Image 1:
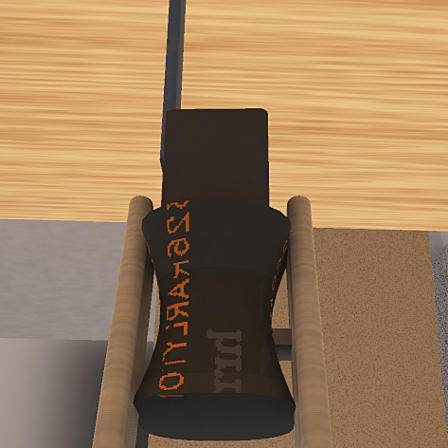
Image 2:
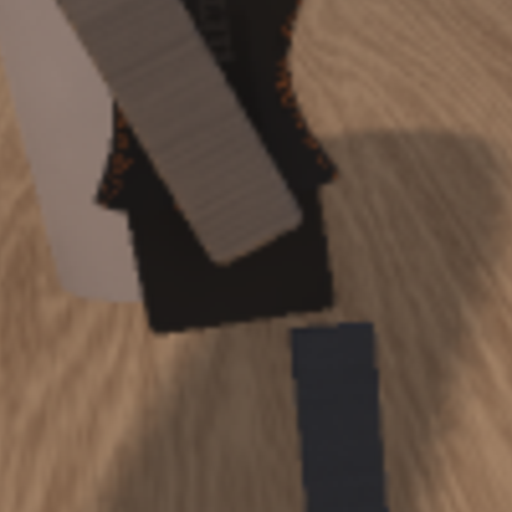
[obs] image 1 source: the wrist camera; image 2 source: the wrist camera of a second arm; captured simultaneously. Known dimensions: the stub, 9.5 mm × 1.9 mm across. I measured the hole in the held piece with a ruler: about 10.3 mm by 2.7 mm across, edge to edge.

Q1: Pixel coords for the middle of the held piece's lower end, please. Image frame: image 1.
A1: (219, 148)

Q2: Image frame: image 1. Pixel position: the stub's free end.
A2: (168, 171)

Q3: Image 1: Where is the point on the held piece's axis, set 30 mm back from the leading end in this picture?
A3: (216, 368)

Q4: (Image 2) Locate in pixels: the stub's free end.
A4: (331, 326)

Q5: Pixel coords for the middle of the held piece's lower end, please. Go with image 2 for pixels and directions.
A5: (239, 307)

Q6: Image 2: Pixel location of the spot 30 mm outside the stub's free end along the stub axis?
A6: (309, 56)

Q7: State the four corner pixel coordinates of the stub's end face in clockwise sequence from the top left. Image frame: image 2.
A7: (288, 328), (372, 320), (374, 325), (290, 333)

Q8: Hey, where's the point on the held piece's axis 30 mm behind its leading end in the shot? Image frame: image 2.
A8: (194, 41)

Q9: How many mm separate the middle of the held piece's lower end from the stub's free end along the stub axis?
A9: 0.8 mm

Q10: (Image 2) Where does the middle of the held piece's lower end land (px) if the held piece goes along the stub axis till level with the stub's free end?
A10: (240, 314)

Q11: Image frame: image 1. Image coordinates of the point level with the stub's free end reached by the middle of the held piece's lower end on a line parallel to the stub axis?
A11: (219, 143)

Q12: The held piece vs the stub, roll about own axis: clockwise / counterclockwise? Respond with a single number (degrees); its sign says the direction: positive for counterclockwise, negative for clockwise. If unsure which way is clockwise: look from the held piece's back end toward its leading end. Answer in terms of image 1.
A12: +1

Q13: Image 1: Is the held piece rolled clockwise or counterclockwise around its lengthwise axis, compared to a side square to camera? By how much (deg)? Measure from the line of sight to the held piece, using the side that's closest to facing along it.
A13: counterclockwise, 3°

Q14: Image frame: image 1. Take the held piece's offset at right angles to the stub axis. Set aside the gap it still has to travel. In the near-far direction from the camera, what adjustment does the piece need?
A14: Move it farther from the camera.

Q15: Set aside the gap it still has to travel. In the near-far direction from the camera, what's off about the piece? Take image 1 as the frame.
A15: It's too near the camera.

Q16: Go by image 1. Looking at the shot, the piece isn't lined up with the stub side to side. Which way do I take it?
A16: Left

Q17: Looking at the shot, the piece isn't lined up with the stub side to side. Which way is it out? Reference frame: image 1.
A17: Right

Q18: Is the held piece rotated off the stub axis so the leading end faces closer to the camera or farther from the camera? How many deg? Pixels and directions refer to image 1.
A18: farther, 4°

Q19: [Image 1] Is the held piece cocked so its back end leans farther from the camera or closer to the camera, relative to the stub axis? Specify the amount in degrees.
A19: closer, 4°

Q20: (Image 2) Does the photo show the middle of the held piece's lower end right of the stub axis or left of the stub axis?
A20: left

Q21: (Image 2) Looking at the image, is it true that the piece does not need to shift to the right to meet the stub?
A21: No
